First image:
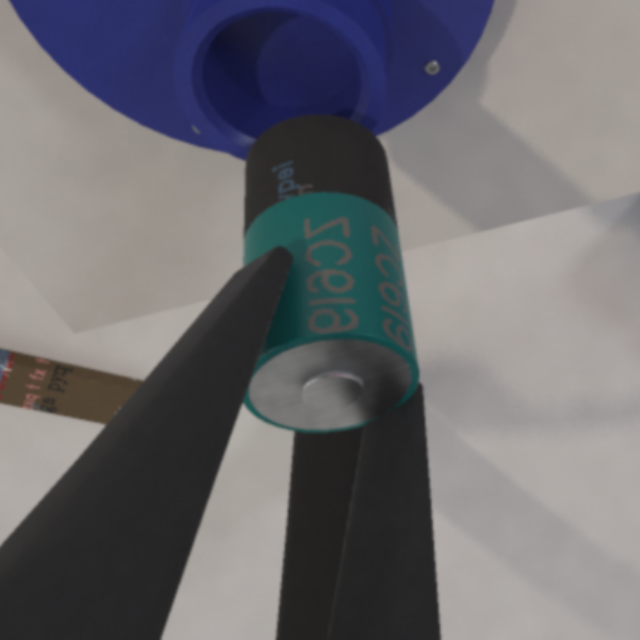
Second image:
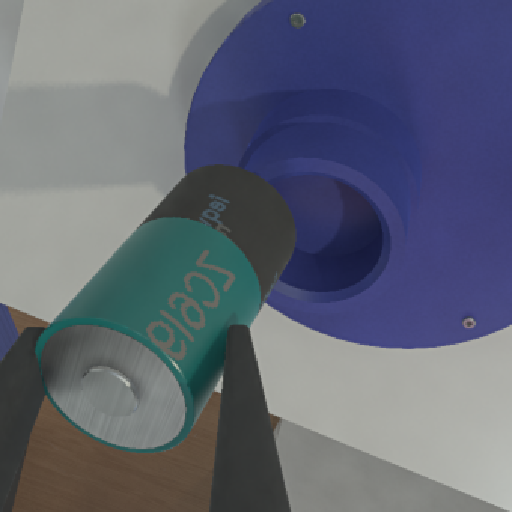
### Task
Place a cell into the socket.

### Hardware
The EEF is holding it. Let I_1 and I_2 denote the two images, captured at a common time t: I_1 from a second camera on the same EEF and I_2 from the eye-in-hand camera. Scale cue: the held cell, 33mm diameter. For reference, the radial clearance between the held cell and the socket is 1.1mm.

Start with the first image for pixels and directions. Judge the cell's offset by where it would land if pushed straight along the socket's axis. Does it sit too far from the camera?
Yes.
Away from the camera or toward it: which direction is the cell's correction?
Toward the camera.
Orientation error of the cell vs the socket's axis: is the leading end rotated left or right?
left
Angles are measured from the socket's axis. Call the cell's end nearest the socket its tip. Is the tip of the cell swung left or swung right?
It's swung left.
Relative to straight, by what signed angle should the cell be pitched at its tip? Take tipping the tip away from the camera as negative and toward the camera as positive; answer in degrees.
-5°
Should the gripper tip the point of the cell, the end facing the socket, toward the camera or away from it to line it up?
Away from it
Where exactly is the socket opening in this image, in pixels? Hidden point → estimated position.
(282, 86)
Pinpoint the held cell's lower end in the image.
(317, 167)
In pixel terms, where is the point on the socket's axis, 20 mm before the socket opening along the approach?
(275, 136)
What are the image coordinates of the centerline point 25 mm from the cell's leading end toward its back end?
(322, 245)
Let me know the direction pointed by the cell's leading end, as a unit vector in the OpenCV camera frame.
[-0.20, -0.70, 0.68]
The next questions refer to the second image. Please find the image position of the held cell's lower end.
(232, 223)
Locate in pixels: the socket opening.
(312, 240)
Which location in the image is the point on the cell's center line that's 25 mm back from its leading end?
(191, 280)
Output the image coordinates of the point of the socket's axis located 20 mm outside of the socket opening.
(298, 286)
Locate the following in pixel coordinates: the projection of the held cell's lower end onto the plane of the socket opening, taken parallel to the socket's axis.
(238, 212)
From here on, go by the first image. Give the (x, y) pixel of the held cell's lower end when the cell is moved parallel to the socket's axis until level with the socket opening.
(318, 154)
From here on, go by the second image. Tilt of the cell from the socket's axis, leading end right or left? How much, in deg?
7° right
